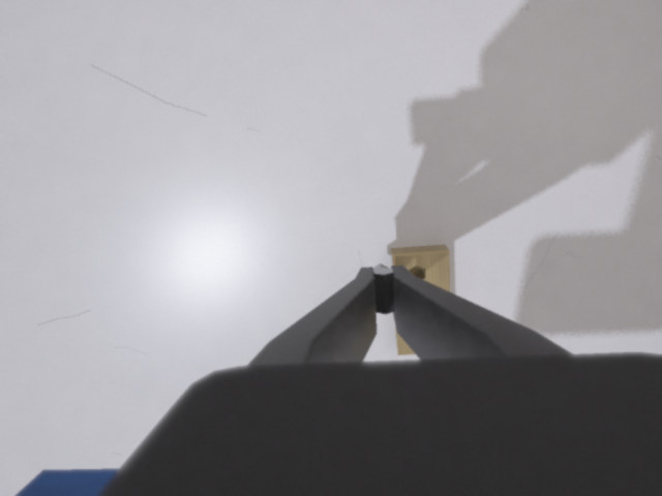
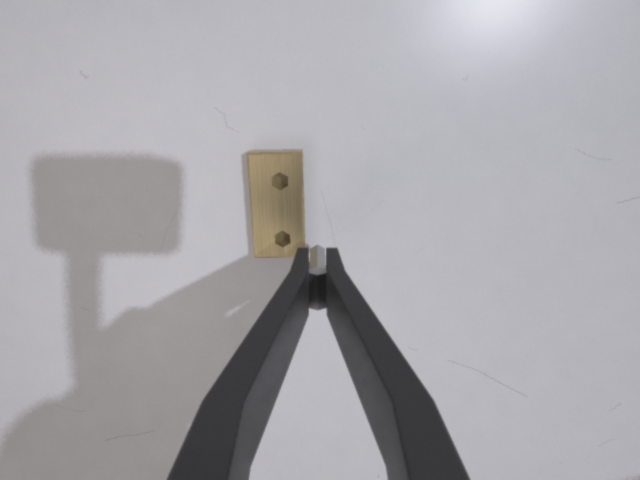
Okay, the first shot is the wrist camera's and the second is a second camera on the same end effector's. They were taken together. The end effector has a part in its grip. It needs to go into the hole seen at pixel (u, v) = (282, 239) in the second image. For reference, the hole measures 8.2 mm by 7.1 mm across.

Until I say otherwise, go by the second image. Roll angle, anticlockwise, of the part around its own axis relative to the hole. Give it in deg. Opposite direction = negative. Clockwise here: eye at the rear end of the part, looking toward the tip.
-1

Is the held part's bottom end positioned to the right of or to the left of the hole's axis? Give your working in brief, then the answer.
Tip at (317, 252), hole at (282, 239)
Gap along the axis ≈ 6.2 mm
Pushed straight in, it lands at (317, 247)
Its miss has a component of 35.7 px to the right
Scale that way ≈ 2.18 px/mm
Offset = 35.7 / 2.18 = 16.4 mm
=> right

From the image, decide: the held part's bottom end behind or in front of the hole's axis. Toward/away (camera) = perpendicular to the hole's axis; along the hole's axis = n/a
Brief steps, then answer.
The second image: tip at (317, 252), hole at (282, 239)
The first image: tip at (380, 271), hole at (417, 273)
Let g be the gap along the axis, d the offset away from the second image's camera, and s the offset to the right in the second image
s ≈ 16.3 mm
In the second image it looks 2.0 mm out along the axis: 0.33 g + 0.94 d - 0.12 s = 2.0
In the first image it looks -6.2 mm out along the axis: 0.34 g - 0.85 d - 0.41 s = -6.2
Solving: g = 6.4 mm, d = 2.0 mm
=> behind
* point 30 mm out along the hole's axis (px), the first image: (427, 300)
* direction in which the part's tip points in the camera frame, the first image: [0.06, -0.27, 0.96]
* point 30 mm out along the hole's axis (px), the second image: (276, 263)
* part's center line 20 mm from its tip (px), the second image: (317, 269)
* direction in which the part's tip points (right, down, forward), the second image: [-0.01, -0.31, 0.95]
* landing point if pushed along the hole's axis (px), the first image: (379, 266)

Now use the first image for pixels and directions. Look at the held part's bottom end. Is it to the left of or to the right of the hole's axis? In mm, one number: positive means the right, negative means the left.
-14.7
